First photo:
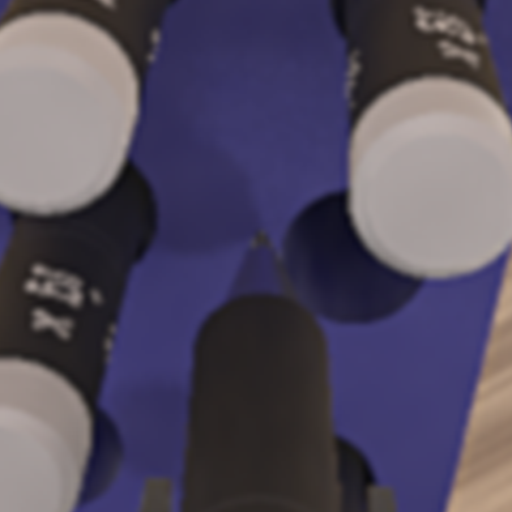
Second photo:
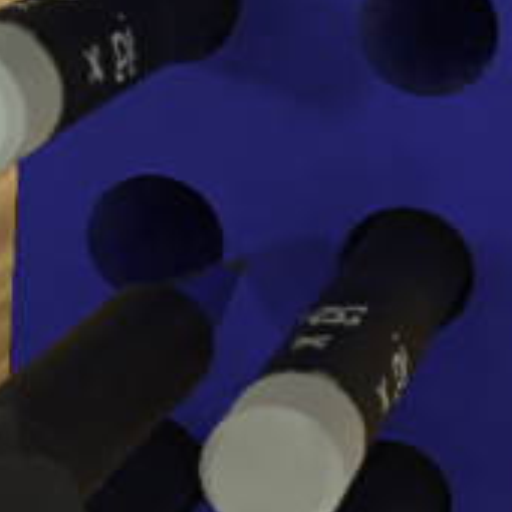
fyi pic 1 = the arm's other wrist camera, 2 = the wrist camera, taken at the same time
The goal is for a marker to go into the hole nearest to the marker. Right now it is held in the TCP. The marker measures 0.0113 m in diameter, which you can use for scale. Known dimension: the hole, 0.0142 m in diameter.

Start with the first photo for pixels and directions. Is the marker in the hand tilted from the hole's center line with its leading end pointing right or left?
Left
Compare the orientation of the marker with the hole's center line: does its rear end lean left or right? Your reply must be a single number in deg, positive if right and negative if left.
2
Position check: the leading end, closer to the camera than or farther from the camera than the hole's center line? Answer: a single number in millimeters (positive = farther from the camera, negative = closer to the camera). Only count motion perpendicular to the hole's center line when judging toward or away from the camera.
-2.3
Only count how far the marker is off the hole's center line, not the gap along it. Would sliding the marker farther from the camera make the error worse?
No
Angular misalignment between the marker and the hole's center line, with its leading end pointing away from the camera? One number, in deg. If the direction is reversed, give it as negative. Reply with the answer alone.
-1
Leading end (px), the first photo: (261, 236)
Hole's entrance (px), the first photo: (354, 257)
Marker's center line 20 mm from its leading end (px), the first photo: (261, 331)
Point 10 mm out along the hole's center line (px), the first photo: (356, 301)
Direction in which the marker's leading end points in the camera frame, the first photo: [0.01, -0.44, 0.90]
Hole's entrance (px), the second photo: (155, 240)
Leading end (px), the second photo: (240, 262)
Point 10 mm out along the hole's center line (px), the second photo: (120, 271)
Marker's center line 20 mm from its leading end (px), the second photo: (169, 326)
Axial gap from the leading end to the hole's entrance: 0.7 mm
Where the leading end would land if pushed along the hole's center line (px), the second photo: (242, 260)
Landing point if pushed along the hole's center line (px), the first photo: (262, 233)
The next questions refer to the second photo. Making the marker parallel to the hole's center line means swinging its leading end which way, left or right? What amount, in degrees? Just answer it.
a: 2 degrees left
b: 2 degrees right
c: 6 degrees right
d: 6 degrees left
a
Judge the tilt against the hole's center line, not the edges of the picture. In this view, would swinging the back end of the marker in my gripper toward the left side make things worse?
Yes
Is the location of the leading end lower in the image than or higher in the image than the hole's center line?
Lower
